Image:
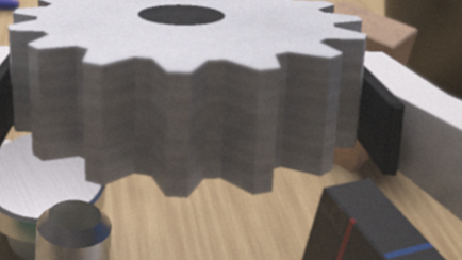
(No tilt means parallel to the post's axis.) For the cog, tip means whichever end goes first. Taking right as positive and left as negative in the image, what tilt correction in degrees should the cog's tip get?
-4°

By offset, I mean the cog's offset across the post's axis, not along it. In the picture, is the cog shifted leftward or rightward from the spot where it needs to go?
It's shifted rightward.

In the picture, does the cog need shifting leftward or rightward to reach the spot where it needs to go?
It needs shifting leftward.

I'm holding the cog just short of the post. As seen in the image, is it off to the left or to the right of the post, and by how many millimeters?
To the right, 16.6 mm
